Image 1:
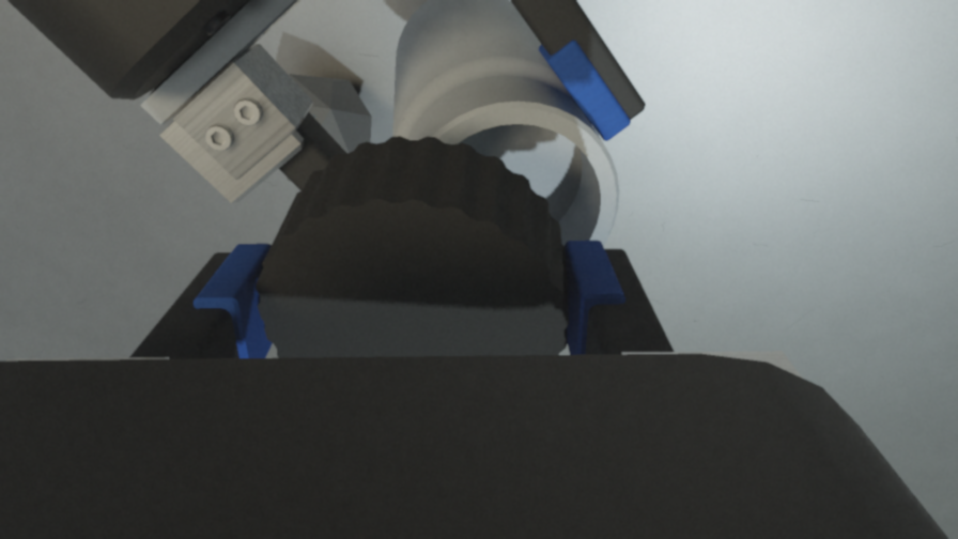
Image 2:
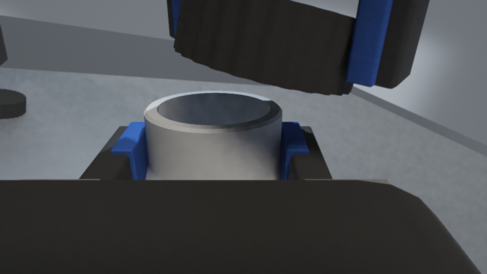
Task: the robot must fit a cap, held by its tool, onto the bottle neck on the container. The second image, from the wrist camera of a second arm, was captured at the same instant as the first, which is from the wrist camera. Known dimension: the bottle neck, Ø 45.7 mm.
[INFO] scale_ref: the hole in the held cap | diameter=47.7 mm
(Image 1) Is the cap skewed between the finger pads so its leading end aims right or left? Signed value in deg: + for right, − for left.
4.4
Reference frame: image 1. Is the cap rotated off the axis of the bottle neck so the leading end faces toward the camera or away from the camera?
Toward
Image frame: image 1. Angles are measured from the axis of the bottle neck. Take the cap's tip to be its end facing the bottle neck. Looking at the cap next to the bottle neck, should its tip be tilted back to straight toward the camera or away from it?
Its tip should be tilted back away from the camera.
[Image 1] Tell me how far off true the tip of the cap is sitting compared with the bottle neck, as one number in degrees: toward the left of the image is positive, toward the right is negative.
-10.3°
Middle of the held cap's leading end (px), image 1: (425, 259)
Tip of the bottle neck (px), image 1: (511, 211)
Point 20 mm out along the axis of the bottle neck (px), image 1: (526, 261)
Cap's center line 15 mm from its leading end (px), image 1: (414, 315)
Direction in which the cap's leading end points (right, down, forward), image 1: [0.07, -0.65, 0.76]
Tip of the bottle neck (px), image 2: (214, 106)
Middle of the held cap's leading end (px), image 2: (262, 66)
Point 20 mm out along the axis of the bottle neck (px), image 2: (213, 45)
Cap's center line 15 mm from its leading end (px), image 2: (276, 13)
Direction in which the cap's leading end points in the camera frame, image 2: [-0.23, 0.91, 0.34]
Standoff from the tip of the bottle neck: 15 mm
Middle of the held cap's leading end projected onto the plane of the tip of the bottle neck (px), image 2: (261, 116)
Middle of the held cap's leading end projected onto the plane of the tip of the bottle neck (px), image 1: (423, 221)
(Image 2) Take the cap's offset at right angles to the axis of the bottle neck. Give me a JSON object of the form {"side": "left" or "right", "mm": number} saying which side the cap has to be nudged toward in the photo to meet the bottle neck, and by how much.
{"side": "left", "mm": 15}
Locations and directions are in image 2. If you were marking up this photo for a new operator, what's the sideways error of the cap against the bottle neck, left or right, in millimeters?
Right, 15 mm
